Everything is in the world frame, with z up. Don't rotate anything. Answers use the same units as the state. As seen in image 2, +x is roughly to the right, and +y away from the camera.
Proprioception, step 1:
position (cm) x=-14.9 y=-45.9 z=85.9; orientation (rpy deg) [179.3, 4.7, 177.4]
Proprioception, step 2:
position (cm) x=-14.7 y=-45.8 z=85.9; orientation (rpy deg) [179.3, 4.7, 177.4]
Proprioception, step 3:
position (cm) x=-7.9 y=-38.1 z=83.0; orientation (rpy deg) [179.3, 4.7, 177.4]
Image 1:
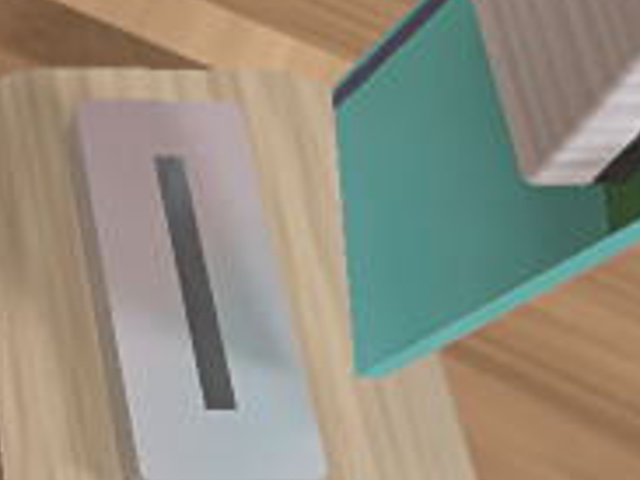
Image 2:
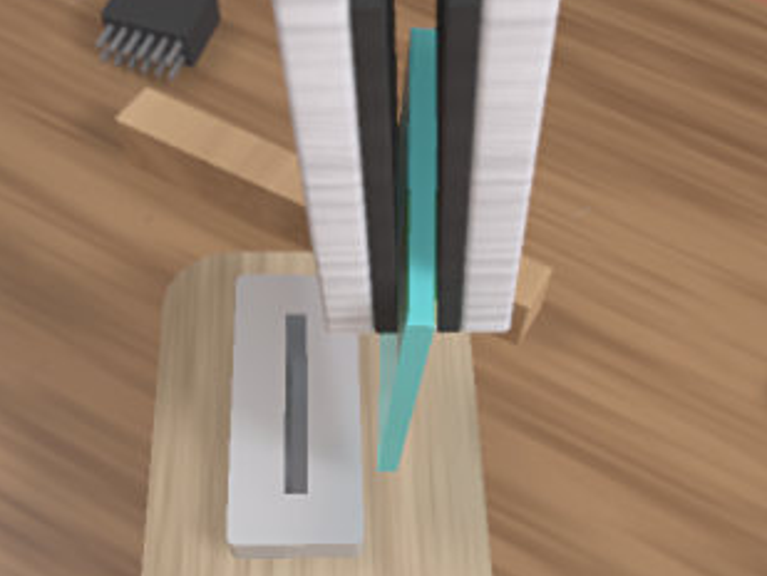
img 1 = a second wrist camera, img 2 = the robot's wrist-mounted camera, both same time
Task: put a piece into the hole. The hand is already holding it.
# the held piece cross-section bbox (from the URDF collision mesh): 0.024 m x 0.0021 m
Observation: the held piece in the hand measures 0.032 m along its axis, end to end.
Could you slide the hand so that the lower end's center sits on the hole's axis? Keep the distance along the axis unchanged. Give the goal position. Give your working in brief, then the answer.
Now at x=-7.9 y=-38.1 z=83.0
Move by x=-1.0 y=0.0 z=0.0
x: -7.9 - 1.0 = -8.9
y: -38.1 + 0.0 = -38.1
z: 83.0 + 0.0 = 83.0
=> x=-8.9 y=-38.1 z=83.0
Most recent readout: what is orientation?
[179.3, 4.7, 177.4]
